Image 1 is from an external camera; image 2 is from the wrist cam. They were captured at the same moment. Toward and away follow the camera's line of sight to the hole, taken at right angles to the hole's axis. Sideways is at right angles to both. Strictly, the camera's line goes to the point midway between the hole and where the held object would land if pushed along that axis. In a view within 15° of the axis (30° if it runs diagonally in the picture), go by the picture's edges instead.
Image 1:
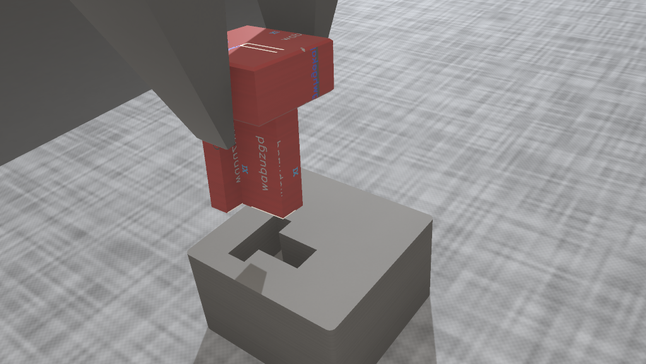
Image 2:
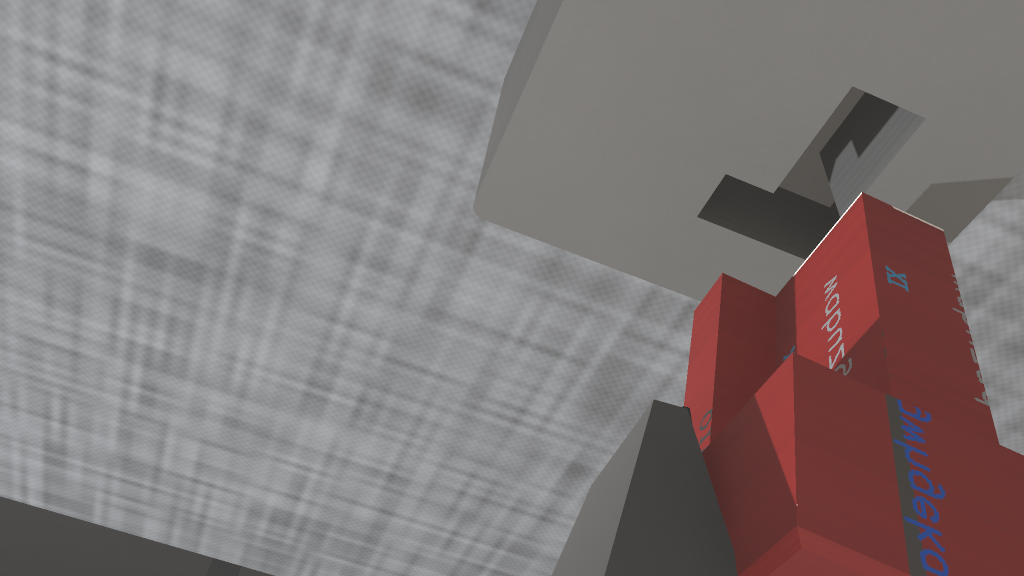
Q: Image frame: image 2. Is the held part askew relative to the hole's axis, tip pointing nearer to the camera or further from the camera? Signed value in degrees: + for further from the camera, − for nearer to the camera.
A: 4

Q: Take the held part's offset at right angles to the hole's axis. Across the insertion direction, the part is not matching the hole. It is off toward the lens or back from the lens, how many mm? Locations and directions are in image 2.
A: Back from the lens, 3.2 mm.

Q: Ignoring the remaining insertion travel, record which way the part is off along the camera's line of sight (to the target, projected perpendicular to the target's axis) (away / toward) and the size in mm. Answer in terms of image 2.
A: Away, 3.2 mm

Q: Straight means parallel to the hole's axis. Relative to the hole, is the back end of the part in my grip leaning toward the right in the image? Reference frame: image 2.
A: No

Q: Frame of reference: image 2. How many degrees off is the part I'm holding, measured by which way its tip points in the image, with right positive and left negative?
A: 6°

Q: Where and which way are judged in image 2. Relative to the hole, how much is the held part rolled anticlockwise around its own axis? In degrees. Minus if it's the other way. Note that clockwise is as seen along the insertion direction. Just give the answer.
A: 1

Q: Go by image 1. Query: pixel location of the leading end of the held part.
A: (264, 201)

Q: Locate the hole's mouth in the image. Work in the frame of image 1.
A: (279, 245)

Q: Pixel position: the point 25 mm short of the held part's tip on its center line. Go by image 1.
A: (259, 149)

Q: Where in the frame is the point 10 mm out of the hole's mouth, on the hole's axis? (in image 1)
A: (276, 228)

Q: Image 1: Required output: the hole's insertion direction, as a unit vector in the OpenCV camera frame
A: [0.08, 0.82, 0.57]

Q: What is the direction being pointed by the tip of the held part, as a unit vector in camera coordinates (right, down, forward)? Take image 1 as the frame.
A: [0.03, 0.88, 0.47]

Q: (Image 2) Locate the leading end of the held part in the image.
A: (836, 285)

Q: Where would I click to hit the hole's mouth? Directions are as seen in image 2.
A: (828, 180)

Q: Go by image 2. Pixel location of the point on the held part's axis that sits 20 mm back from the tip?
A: (844, 376)

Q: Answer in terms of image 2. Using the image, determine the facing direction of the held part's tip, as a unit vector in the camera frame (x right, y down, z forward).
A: [0.23, -0.62, 0.75]

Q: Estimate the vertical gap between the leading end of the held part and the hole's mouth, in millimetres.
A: 23.2

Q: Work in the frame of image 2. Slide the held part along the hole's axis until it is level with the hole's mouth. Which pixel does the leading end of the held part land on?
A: (812, 200)

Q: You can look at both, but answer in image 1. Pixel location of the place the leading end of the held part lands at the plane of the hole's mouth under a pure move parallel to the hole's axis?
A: (271, 241)

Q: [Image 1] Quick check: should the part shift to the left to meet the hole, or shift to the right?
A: It should shift to the right.

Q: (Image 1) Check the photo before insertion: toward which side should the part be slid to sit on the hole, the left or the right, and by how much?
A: The right, 3.2 mm
